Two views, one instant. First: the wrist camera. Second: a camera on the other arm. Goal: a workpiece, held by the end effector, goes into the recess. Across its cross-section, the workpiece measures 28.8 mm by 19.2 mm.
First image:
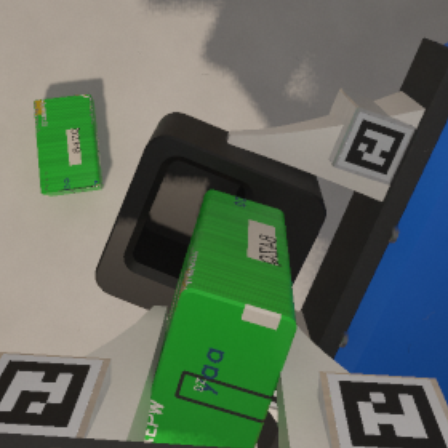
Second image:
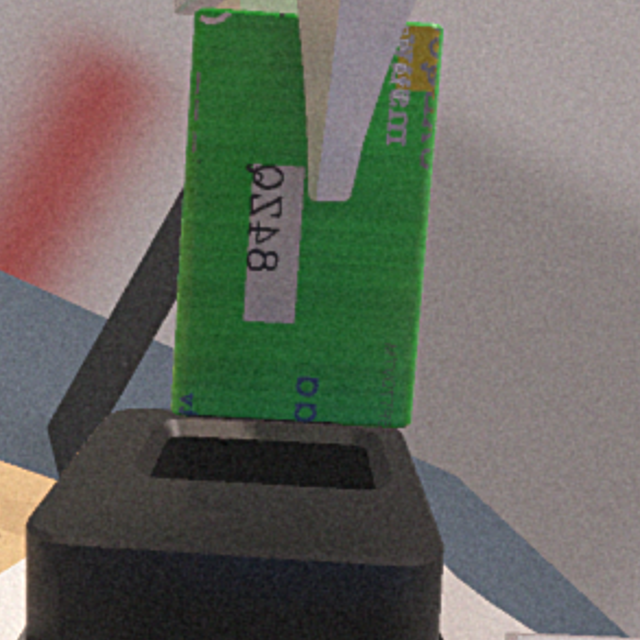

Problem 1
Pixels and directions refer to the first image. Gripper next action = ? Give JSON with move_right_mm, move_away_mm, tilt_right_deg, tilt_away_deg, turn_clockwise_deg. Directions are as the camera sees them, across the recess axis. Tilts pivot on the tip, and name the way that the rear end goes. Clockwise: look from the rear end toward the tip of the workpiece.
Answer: {"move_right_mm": -10.9, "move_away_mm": 0.2, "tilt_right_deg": 1, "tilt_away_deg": 2, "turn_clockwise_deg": 6}
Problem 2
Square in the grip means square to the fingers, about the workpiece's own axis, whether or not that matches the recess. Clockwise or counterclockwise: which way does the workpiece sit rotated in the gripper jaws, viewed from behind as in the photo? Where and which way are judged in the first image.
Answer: Clockwise
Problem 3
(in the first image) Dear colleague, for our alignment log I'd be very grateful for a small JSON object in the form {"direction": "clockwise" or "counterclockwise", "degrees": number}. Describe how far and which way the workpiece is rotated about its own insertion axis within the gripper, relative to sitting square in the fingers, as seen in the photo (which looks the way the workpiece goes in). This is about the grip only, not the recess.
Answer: {"direction": "clockwise", "degrees": 14}
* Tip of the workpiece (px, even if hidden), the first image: (228, 254)
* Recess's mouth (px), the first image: (187, 228)
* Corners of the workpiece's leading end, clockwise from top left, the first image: (208, 189), (283, 212), (248, 316), (176, 294)
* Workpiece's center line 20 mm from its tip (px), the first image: (224, 296)
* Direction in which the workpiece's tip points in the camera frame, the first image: [0.05, -0.19, 0.98]
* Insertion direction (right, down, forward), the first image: [0.04, -0.23, 0.97]
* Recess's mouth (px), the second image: (264, 450)
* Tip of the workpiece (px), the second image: (285, 401)
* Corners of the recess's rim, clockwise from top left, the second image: (169, 422), (366, 432), (378, 485), (145, 471)
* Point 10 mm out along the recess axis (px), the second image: (266, 382)
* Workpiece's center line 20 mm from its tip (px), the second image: (296, 246)
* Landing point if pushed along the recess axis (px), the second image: (282, 479)
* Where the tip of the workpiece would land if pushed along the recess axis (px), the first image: (230, 234)
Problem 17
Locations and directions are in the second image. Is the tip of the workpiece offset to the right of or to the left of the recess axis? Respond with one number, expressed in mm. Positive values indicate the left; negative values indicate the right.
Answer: -2.6
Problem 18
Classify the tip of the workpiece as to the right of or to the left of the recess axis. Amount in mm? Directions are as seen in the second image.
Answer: 2.6 mm right
